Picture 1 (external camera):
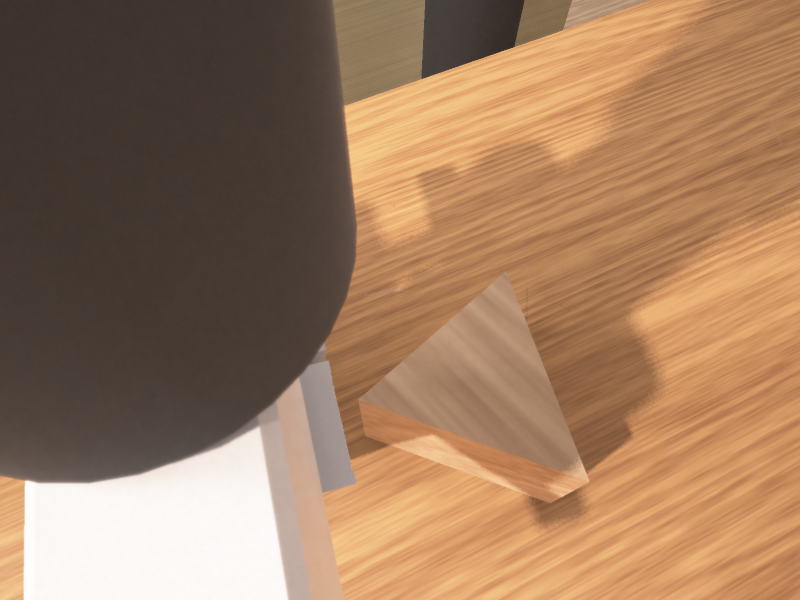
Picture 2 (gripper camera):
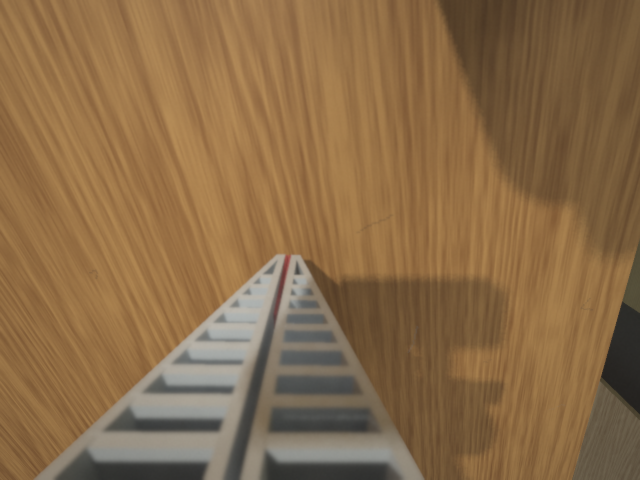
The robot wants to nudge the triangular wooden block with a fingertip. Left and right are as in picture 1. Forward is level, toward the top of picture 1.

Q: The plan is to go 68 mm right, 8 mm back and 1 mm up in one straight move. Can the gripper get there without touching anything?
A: No.
